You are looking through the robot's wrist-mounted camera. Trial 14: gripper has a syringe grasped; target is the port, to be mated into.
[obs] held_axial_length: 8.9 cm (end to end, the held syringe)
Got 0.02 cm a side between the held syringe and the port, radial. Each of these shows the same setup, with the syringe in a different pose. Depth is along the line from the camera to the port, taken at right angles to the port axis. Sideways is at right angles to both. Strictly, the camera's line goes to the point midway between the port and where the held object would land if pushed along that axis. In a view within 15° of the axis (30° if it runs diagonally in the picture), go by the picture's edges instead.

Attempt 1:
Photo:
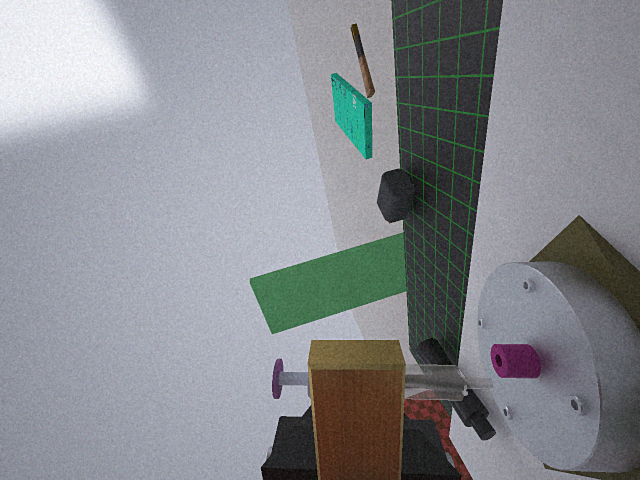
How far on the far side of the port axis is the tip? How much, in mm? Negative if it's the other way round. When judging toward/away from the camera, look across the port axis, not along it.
-2.7

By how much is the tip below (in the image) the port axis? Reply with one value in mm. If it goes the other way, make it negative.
8.7

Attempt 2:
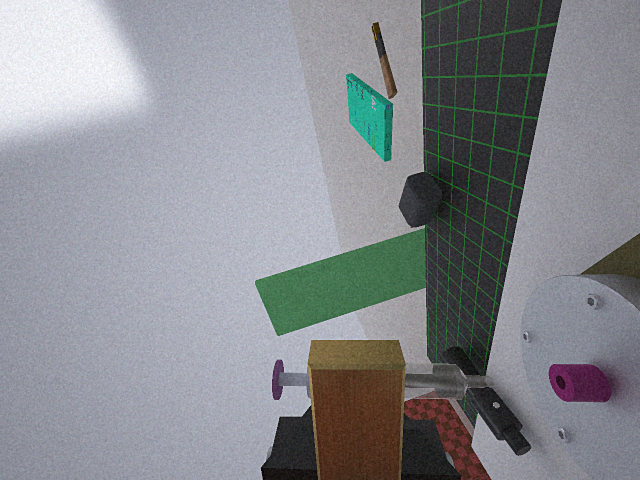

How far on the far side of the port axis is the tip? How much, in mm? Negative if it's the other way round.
0.0

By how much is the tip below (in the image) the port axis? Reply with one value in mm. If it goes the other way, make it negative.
0.0

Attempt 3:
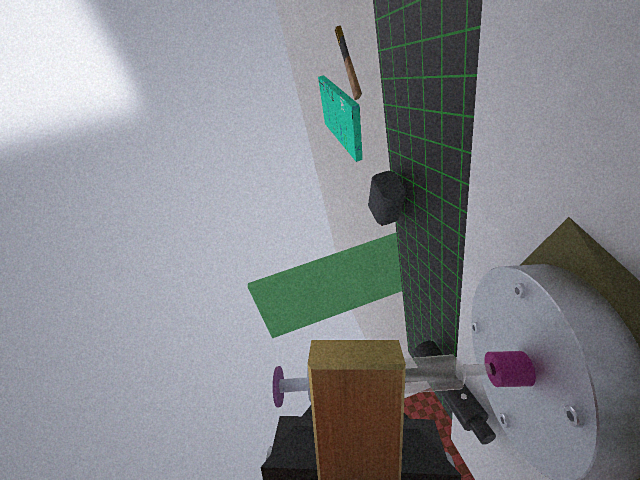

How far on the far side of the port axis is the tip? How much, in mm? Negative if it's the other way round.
-1.2

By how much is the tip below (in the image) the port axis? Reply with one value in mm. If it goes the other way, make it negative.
-0.2

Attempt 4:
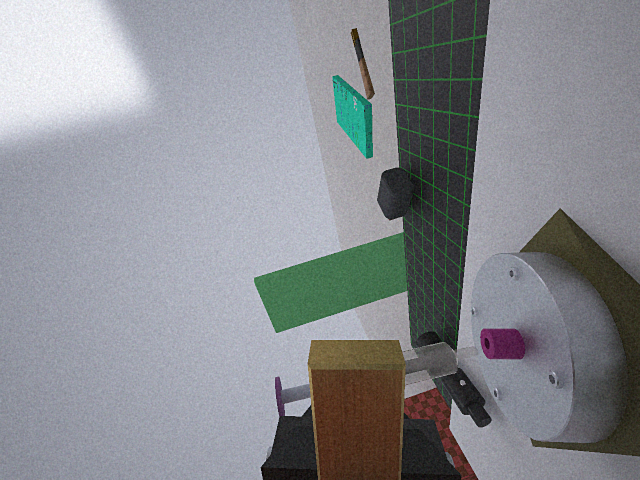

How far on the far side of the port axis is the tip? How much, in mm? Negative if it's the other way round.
-4.1

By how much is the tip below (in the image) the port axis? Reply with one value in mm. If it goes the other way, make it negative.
3.1

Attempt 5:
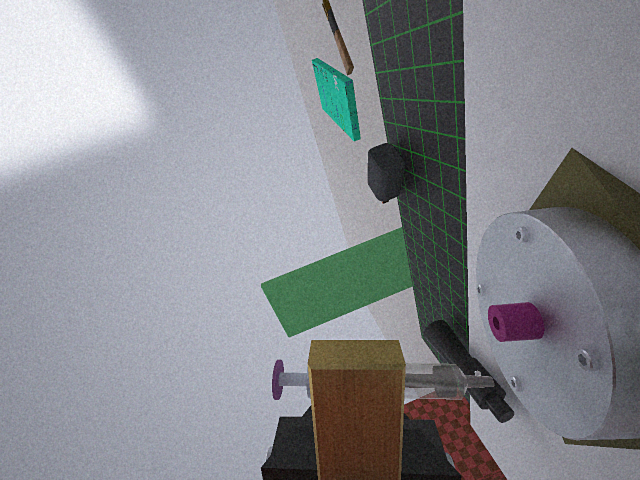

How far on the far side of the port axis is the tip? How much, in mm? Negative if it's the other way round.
17.3

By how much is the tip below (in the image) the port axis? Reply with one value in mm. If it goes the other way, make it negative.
20.9

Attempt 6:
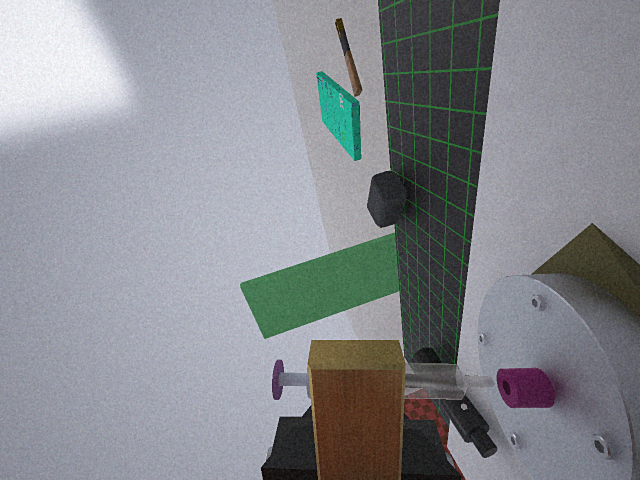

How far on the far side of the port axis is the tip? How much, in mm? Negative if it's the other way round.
6.7

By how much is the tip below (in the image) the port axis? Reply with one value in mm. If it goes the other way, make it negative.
-2.3

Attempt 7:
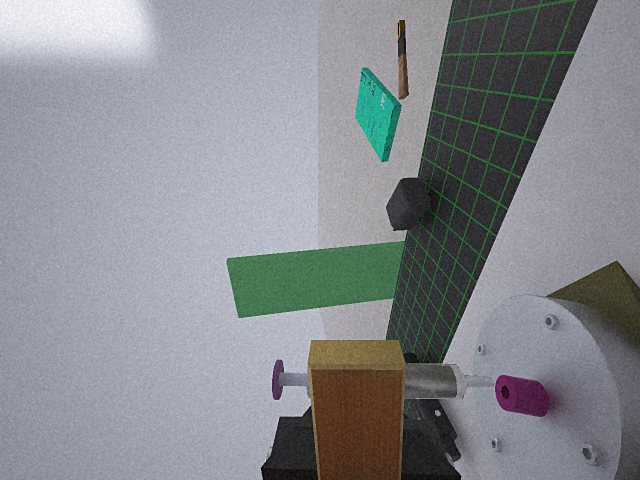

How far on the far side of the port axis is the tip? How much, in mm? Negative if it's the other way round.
-3.5

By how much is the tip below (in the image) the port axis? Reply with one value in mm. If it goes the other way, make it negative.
-3.2

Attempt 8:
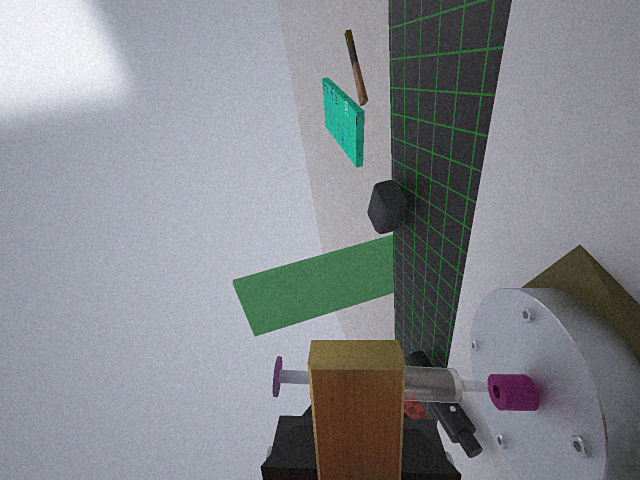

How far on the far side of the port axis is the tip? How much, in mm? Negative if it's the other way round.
1.2

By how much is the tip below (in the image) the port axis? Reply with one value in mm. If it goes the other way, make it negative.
-1.7
